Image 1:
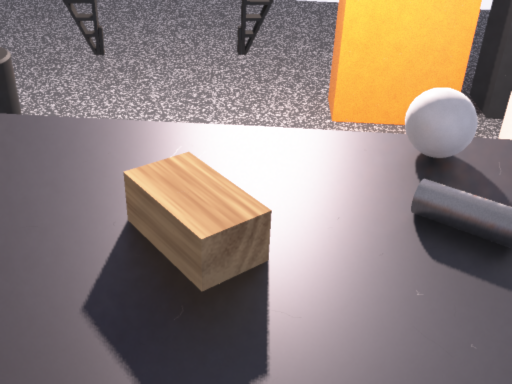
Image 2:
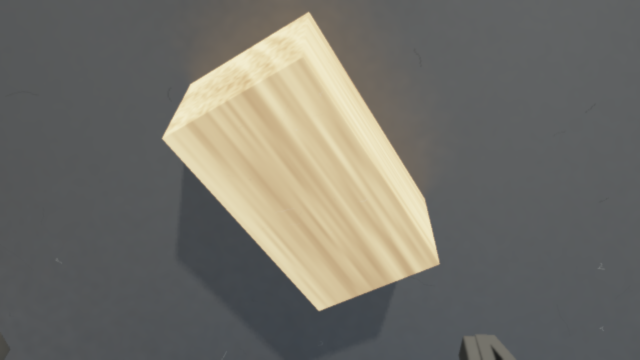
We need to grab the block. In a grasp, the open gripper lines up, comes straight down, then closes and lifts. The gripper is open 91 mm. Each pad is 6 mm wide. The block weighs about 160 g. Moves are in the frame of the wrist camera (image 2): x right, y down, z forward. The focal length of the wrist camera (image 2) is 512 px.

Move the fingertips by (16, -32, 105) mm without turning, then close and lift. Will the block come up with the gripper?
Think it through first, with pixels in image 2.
Open fingertips: (202, 178) and (427, 179)
Their height above the table: 28 mm
Way in: clear.
The fingers overlap it by 15 mm from their tips.
Width at the pads: 70 mm
Once gripped, the pads press on it about 30° from head-on.
Weight: about 160 g
Center of mass: (314, 173), 3 mm horizontally from the middle of where it's gripped
The pads can hold that.
Answer: Yes.
